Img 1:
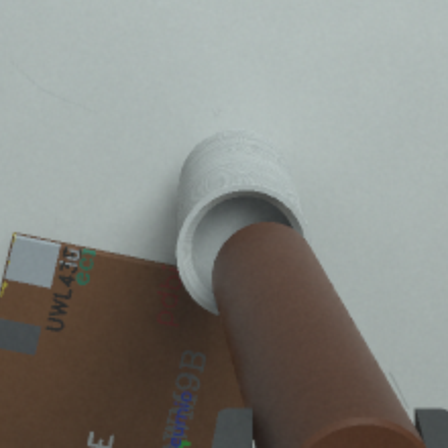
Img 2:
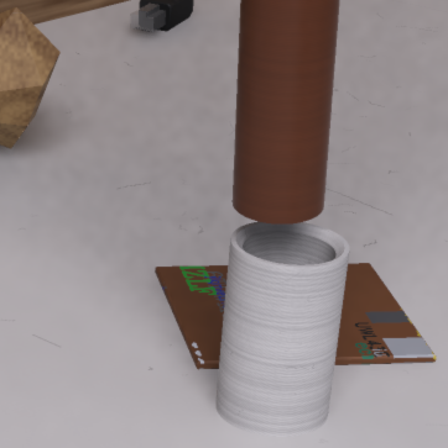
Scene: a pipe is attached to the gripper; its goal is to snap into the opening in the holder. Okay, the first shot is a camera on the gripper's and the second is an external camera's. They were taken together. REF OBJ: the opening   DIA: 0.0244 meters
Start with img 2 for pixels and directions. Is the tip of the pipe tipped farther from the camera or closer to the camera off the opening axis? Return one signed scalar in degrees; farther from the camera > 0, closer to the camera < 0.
4
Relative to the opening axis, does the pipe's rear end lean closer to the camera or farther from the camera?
closer
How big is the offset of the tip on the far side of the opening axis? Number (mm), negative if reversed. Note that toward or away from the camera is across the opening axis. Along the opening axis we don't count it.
-0.7
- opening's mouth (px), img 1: x=244, y=252
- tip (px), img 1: x=264, y=276
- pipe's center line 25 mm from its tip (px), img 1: x=282, y=319
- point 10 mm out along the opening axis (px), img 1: x=246, y=269
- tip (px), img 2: x=278, y=203
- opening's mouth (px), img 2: x=290, y=242
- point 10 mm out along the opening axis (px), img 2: x=294, y=206
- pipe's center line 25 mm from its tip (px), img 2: x=283, y=111
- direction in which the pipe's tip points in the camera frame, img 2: [-0.01, 0.82, 0.57]
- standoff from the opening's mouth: 10.7 mm
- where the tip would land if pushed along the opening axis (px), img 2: x=274, y=242
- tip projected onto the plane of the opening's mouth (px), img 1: x=261, y=258
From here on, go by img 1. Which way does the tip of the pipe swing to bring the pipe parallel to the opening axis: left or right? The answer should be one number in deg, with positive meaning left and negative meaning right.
-5
